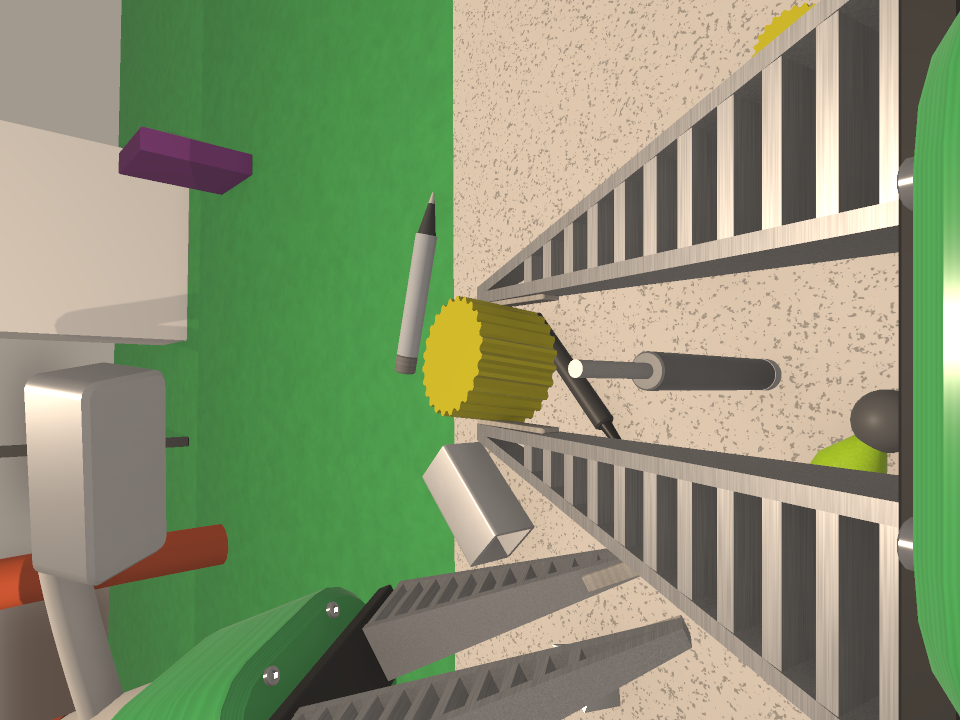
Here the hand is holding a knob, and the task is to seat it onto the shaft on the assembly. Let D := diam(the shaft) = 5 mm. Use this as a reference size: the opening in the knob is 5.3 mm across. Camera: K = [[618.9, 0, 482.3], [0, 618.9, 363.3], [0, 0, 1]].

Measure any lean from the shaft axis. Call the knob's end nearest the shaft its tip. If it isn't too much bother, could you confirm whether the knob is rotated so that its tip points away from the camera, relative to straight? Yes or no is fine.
No

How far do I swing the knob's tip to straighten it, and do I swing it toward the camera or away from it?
11°, away from the camera

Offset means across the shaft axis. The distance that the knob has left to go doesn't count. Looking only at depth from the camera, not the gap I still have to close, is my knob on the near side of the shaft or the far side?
It's on the far side.

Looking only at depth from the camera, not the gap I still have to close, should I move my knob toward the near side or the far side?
Toward the near side.

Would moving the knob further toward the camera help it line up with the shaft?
Yes

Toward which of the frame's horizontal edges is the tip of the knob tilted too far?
Toward the bottom edge

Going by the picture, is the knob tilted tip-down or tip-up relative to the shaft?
tip-down
